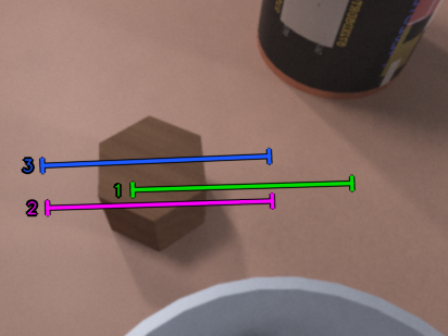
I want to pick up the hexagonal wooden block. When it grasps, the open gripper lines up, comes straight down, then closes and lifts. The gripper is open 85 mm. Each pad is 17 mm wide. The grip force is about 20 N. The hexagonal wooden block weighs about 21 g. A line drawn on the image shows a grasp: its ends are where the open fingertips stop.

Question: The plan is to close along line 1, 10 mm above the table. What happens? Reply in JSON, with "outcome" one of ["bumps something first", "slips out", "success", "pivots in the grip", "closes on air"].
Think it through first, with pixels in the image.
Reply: Open fingertips: (132, 189) and (352, 183)
Way in: a finger hits the hexagonal wooden block at (124, 186).
Answer: {"outcome": "bumps something first"}
